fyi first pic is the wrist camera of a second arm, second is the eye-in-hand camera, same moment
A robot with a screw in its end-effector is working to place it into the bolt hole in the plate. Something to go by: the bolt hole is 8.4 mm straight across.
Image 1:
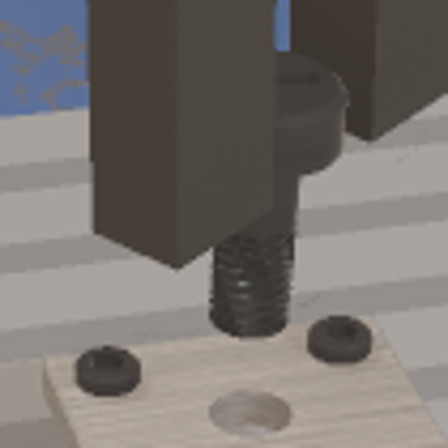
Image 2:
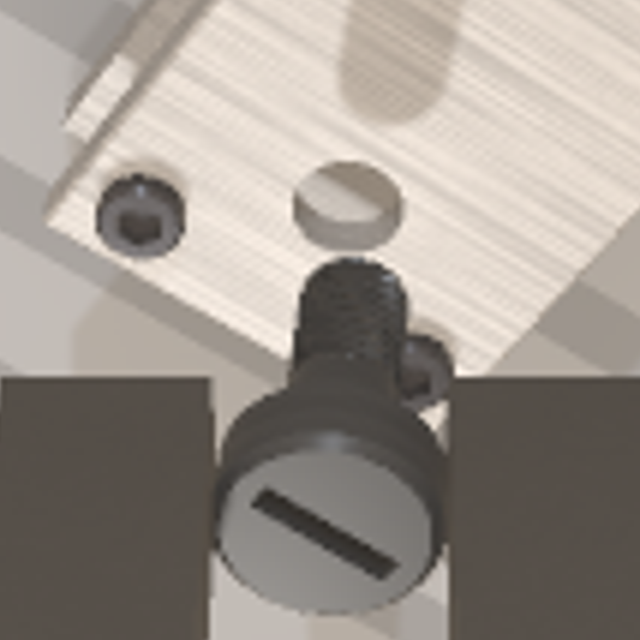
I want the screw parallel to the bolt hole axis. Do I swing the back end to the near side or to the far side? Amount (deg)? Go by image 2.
0°
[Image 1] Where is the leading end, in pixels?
(248, 319)
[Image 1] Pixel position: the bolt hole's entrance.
(250, 413)
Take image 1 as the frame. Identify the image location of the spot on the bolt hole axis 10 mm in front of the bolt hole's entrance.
(253, 329)
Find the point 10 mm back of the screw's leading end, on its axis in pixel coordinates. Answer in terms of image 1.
(255, 230)
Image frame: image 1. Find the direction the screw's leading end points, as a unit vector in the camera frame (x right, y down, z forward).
[-0.06, 0.80, 0.60]
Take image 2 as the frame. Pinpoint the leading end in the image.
(354, 299)
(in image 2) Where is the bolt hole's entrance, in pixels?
(348, 208)
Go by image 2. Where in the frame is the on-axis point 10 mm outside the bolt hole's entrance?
(343, 287)
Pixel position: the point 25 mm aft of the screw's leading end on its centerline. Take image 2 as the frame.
(326, 527)
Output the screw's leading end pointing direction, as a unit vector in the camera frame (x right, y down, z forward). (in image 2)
[0.07, -0.58, 0.81]
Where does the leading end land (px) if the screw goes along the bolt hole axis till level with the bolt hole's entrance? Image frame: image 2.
(359, 209)
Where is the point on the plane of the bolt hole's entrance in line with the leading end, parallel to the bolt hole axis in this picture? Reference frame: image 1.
(244, 416)
